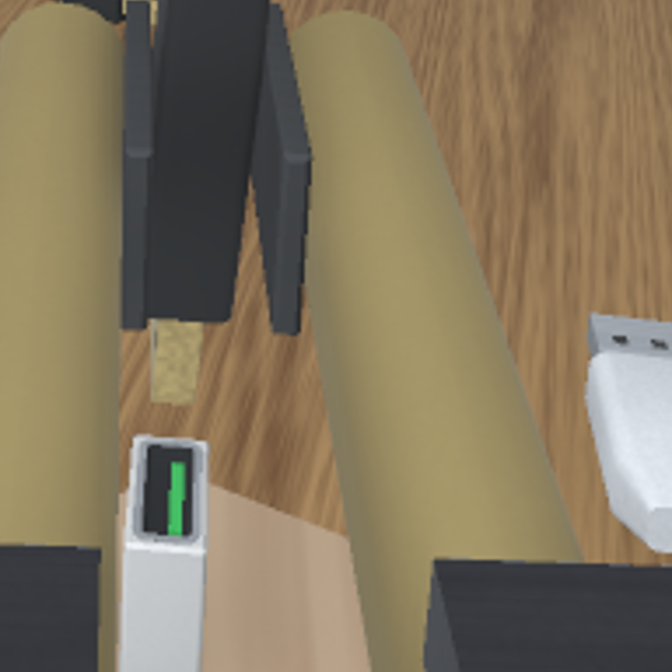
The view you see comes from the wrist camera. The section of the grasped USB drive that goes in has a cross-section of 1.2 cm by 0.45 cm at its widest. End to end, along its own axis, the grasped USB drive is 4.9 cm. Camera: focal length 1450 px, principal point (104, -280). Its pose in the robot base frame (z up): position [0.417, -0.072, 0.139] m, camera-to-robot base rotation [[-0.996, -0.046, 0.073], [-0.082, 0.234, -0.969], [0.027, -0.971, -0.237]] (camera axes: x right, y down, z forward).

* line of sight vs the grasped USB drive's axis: 46 degrees
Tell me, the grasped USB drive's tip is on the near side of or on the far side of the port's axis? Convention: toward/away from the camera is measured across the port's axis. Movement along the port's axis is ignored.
far side
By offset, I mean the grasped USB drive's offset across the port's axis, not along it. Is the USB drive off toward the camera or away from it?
away
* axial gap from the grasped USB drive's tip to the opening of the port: 13.4 mm
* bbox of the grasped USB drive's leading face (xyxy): [150, 318, 194, 407]
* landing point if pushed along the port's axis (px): (167, 468)
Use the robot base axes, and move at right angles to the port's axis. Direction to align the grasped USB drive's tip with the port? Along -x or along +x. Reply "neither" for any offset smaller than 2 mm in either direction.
neither
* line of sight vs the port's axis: 48 degrees
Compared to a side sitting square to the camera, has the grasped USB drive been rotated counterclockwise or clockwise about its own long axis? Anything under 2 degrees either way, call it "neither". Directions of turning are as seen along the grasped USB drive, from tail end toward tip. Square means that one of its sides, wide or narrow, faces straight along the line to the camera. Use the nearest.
counterclockwise
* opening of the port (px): (168, 489)
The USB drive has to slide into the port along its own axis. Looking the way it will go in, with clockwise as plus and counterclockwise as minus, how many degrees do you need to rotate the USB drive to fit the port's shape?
+4°
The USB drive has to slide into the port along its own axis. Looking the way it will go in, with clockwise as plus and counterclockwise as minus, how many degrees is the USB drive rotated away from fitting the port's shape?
-4°
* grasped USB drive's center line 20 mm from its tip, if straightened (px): (179, 193)
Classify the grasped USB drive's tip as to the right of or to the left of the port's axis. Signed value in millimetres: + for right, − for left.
-0.3
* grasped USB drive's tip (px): (171, 361)
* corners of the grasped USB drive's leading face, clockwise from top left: (150, 318), (191, 321), (194, 407), (150, 403)
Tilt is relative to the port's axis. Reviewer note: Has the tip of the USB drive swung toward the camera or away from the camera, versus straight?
The tip has swung 6° away from the camera.
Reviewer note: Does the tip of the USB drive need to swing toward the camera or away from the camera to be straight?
The tip needs to swing 6° toward the camera.
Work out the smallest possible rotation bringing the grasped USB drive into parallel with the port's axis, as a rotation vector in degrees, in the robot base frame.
[6, 3, 0]
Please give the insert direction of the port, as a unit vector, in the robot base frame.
[0.00, 0.00, -1.00]
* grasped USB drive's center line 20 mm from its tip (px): (189, 206)
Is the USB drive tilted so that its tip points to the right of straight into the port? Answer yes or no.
no
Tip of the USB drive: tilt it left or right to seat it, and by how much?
Right by 3°
